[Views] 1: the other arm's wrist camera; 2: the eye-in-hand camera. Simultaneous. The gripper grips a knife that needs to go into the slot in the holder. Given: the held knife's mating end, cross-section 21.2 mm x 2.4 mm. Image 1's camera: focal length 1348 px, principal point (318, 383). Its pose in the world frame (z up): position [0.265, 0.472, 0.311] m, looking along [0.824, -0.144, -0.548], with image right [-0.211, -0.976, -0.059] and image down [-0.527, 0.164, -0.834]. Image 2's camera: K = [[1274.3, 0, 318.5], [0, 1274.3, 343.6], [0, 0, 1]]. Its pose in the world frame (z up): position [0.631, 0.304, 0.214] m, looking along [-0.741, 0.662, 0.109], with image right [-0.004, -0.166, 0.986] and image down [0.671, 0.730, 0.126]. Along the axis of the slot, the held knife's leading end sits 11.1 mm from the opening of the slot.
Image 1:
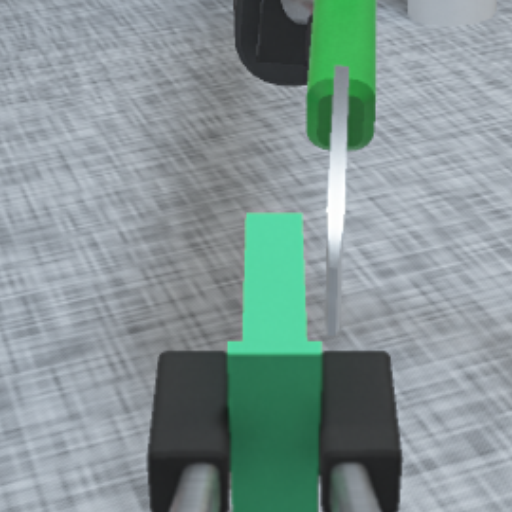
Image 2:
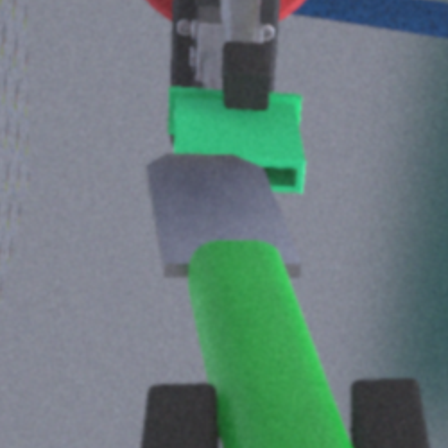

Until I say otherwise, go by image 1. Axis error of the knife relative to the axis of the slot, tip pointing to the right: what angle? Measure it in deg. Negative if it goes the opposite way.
-4
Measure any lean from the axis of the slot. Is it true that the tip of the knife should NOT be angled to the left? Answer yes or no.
yes
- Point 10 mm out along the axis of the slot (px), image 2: (241, 196)
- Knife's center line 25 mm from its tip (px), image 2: (215, 208)
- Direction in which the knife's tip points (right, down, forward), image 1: [-0.03, 0.67, -0.74]
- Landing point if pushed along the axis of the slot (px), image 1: (335, 346)
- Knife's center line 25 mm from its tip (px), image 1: (336, 203)
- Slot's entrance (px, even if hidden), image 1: (274, 296)
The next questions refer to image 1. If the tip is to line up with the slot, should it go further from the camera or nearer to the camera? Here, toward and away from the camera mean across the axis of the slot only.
Nearer
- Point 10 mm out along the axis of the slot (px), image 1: (274, 257)
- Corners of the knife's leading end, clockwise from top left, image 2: (167, 153), (233, 154), (232, 160), (166, 159)
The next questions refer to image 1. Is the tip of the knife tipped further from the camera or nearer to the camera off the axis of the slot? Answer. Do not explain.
Further
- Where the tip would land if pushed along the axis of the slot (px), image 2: (199, 133)
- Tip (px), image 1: (332, 302)
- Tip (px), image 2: (200, 156)
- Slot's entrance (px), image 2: (239, 174)
